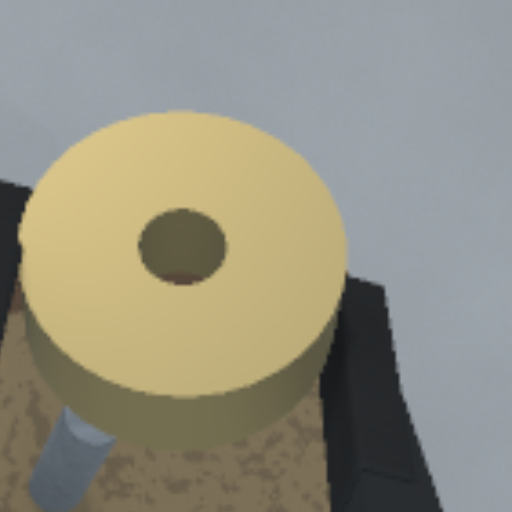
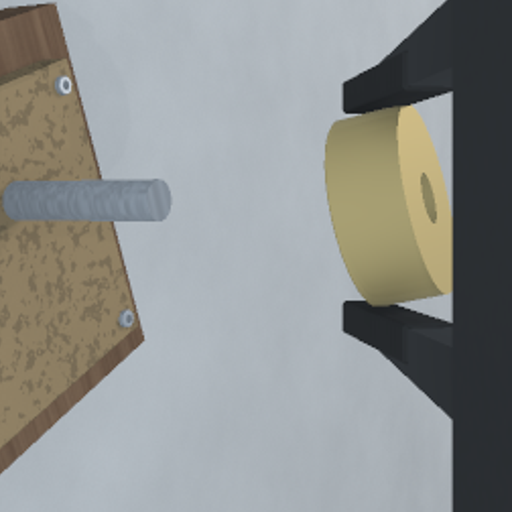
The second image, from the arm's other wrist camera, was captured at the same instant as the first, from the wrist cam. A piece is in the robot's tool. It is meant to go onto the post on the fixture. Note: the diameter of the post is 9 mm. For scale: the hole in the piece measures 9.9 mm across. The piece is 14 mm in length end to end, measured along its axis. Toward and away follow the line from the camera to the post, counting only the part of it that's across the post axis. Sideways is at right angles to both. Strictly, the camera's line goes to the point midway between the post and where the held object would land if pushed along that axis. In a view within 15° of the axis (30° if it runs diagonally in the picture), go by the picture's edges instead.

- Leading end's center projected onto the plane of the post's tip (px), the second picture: [156, 212]
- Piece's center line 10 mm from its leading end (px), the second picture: [409, 202]
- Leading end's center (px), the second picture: [359, 213]

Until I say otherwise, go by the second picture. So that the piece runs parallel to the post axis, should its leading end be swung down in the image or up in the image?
Up

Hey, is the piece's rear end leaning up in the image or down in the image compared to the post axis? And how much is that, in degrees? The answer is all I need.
12° up
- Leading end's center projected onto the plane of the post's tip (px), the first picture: [112, 425]

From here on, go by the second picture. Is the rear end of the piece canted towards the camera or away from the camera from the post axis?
Away

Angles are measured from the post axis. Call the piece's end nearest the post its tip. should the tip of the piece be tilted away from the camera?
yes
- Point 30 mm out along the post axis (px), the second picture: [284, 199]
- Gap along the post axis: 47.0 mm
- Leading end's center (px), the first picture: [180, 307]
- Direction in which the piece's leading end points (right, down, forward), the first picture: [-0.03, 0.56, 0.83]
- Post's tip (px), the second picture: [159, 200]

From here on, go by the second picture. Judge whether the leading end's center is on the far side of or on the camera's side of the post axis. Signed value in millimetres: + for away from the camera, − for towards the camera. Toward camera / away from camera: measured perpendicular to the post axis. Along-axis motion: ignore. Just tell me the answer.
-1.2
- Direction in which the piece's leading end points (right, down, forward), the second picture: [-0.93, 0.21, 0.30]

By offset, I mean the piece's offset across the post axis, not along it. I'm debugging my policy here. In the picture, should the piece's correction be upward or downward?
Upward

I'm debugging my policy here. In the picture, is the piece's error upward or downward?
Downward
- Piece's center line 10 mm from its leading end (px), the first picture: [181, 264]
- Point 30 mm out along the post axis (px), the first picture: [134, 341]
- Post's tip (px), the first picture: [95, 412]
